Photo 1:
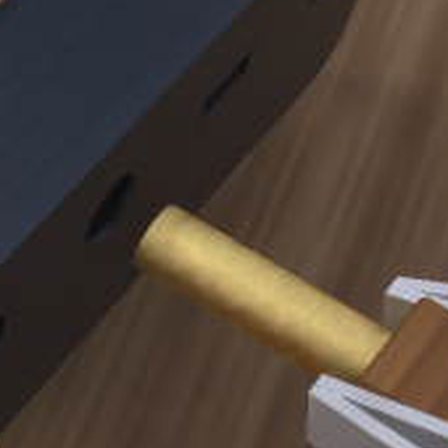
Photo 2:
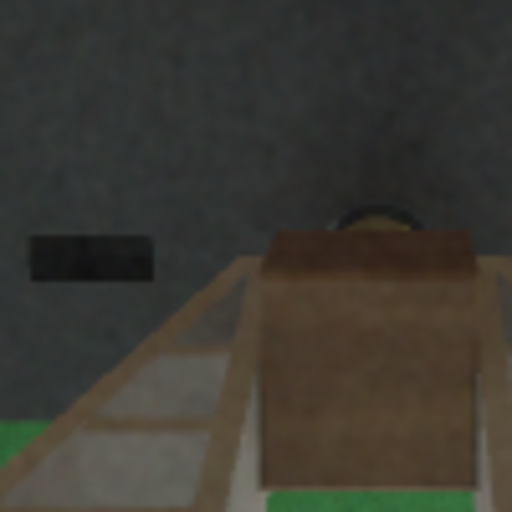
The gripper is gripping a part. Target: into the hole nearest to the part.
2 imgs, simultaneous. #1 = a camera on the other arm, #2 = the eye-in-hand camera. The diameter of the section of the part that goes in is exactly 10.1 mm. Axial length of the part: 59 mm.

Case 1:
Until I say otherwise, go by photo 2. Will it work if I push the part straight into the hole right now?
Yes. It's lined up and straight, so guide it straight in.
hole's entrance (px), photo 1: [110, 209]
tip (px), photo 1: [154, 235]
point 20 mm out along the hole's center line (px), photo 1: [234, 283]
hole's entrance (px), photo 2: [379, 258]
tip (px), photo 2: [378, 267]
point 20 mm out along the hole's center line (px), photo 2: [376, 287]
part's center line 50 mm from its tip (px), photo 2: [370, 361]
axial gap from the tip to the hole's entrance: 7 mm
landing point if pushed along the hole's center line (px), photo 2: [379, 257]
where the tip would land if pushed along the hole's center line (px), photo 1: [111, 209]
